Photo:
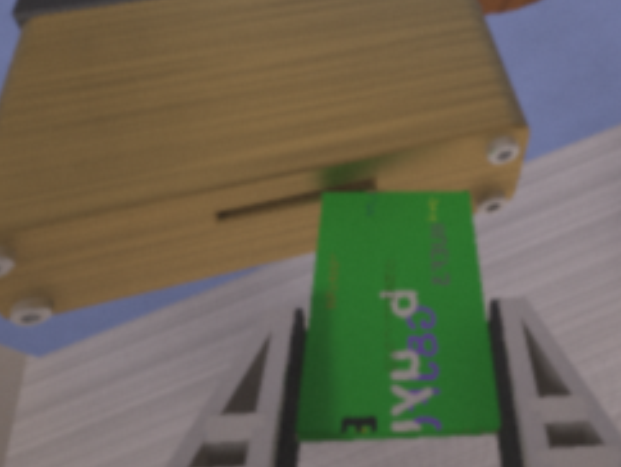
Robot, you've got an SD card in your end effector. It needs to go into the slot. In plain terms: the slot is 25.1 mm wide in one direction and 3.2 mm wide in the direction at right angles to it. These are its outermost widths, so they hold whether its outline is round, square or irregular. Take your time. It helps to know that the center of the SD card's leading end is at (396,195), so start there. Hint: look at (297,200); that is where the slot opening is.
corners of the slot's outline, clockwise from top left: (215,213), (373,178), (373,188), (218,223)
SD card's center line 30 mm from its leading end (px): (398,414)
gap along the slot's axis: 3 mm
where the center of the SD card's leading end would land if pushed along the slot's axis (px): (393,179)
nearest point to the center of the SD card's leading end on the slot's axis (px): (298,217)
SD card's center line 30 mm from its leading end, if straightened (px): (444,429)
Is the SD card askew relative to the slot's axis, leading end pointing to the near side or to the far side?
far side
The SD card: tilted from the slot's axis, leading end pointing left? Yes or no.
no
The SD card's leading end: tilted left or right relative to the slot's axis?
right
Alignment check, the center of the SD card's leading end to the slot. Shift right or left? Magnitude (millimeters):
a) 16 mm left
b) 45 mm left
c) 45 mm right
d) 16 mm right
a
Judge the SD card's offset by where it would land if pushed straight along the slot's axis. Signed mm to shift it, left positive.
16 mm
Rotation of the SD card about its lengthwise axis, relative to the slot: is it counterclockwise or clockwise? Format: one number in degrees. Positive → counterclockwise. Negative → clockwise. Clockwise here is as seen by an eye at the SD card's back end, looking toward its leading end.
-2
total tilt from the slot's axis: 17°
